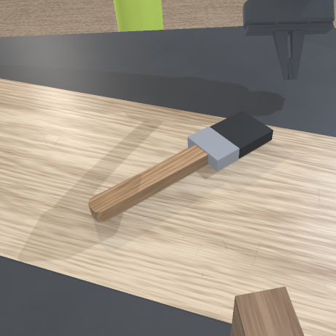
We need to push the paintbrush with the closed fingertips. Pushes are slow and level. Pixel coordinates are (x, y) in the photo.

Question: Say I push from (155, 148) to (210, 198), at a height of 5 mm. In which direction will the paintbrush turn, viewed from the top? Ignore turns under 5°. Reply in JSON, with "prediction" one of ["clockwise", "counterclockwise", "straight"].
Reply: {"prediction": "counterclockwise"}
